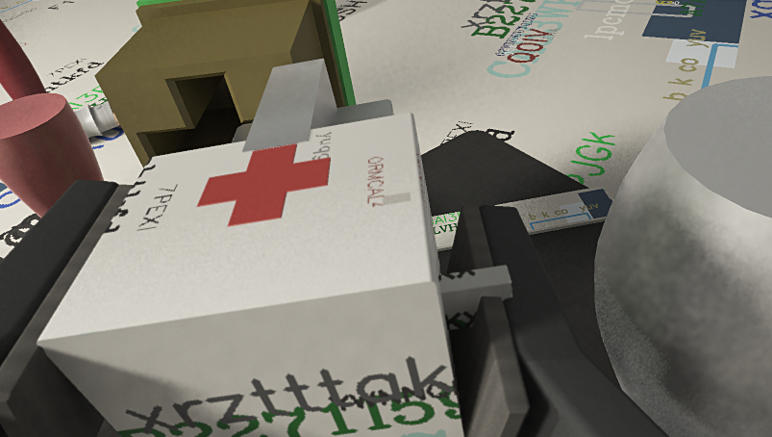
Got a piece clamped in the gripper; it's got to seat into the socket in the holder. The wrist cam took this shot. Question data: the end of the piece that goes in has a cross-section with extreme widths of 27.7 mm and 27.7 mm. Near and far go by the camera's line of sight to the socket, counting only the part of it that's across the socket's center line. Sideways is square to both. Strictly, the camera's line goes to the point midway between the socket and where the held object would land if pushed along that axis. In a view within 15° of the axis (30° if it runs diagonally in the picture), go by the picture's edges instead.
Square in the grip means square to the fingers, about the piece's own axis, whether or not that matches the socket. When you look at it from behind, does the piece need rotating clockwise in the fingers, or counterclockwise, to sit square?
clockwise
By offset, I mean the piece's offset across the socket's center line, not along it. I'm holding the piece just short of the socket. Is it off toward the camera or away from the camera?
It's off toward the camera.
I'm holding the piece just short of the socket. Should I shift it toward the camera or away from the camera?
I should shift it away from the camera.
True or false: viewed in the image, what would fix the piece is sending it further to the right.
False
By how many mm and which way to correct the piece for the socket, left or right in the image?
15.3 mm left
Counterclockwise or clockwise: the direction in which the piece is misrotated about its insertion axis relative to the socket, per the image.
counterclockwise
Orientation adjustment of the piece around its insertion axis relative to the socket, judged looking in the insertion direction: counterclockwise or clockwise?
clockwise
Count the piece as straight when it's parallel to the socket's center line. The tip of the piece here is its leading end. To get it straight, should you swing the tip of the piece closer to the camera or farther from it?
closer
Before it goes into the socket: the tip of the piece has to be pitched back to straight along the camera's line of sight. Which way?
Toward the lens
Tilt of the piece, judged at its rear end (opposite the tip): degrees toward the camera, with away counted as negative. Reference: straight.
3°
